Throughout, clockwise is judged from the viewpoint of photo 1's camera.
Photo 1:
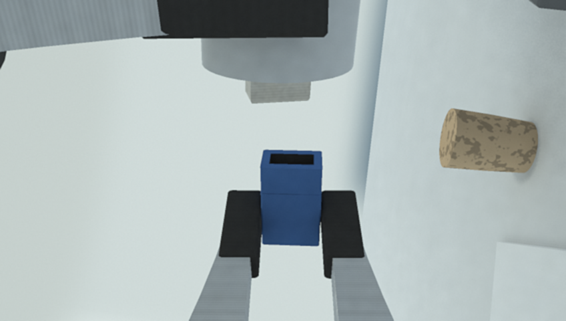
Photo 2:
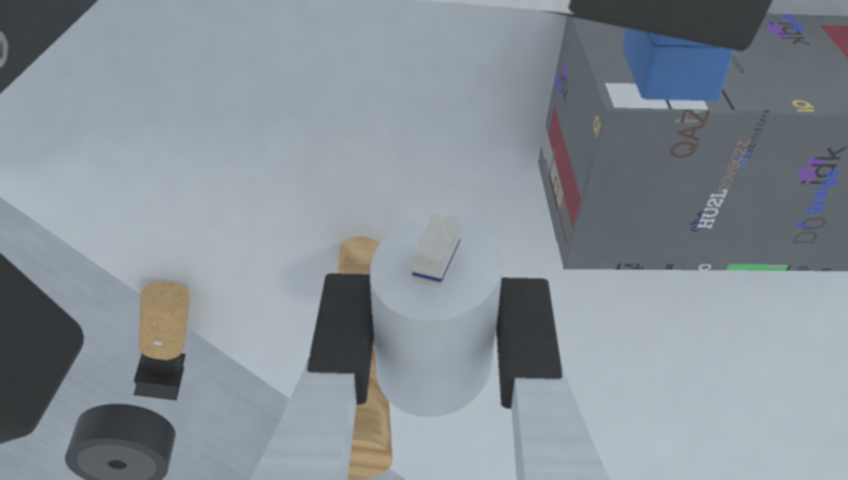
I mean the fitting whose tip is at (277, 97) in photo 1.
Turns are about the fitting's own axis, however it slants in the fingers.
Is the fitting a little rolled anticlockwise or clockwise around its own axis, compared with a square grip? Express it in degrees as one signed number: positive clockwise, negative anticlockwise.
-17

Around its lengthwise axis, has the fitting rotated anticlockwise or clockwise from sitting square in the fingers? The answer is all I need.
anticlockwise
